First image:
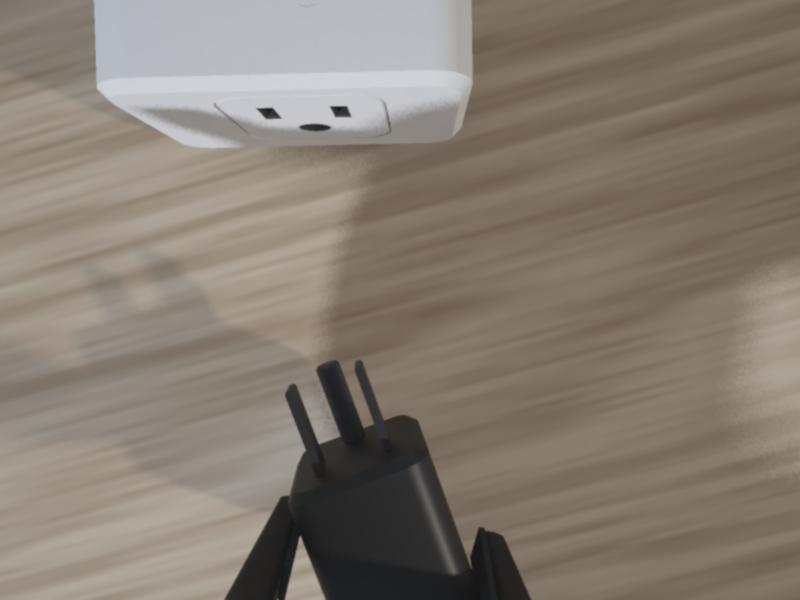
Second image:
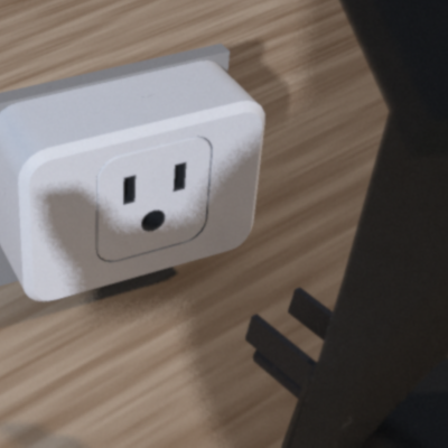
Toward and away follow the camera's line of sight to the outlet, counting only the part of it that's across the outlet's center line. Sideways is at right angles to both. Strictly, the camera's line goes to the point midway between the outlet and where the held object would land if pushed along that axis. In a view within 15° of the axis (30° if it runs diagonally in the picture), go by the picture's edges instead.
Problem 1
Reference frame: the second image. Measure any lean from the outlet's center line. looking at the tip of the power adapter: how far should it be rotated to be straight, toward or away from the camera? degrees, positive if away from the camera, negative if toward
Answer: +14°

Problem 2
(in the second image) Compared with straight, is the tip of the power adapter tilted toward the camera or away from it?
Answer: The tip is tilted 14° toward the camera.

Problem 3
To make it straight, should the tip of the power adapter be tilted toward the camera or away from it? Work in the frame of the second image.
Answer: The tip should be tilted 14° away from the camera.

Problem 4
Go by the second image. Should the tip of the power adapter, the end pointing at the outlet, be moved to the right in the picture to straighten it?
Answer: Yes

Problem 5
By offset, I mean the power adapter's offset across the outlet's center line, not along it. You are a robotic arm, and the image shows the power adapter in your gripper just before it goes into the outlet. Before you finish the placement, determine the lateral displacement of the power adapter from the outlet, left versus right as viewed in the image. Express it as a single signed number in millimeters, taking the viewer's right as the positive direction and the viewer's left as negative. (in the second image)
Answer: +2.2 mm

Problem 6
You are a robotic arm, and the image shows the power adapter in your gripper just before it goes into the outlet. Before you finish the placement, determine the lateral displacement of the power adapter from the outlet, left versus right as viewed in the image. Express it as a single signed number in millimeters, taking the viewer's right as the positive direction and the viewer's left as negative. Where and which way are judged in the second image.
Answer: +2.2 mm

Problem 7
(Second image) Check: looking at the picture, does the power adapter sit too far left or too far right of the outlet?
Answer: Too far right

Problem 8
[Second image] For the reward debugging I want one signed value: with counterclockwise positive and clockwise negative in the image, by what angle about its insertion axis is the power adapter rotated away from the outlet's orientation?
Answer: -5°
